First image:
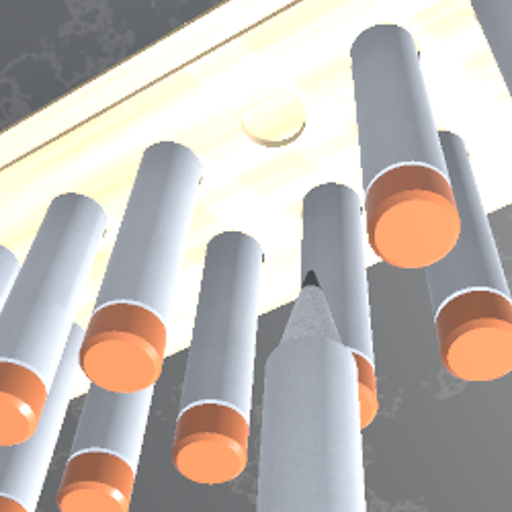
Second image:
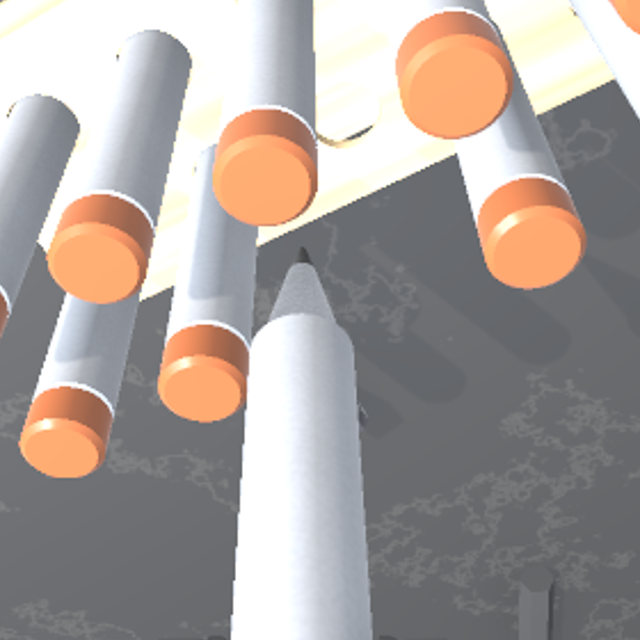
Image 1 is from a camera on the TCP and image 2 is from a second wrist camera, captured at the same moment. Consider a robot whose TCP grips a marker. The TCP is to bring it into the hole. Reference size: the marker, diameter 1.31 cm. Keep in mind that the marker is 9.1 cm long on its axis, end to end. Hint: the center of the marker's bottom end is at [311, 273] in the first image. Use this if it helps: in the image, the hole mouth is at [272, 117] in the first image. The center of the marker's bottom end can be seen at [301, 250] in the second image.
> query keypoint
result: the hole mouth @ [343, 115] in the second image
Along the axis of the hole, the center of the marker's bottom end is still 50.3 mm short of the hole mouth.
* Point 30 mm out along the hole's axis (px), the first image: [266, 190]
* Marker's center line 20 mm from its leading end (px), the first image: [311, 354]
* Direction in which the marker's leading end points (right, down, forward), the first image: [0.00, -0.63, 0.78]
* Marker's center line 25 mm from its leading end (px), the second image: [301, 362]
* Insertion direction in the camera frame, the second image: [0.00, -0.62, 0.79]
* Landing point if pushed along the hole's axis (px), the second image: [301, 97]
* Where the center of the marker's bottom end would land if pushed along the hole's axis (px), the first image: [311, 133]
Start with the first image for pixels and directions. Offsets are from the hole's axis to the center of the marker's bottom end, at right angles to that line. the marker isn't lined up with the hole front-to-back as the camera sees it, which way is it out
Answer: back, away from the camera
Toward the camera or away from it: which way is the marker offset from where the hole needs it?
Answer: Away
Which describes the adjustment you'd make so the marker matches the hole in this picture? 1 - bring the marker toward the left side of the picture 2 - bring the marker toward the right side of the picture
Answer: 1
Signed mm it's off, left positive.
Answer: -8 mm
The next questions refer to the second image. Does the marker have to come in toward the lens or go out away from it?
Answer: out
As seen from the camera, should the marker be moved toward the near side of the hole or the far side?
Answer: far
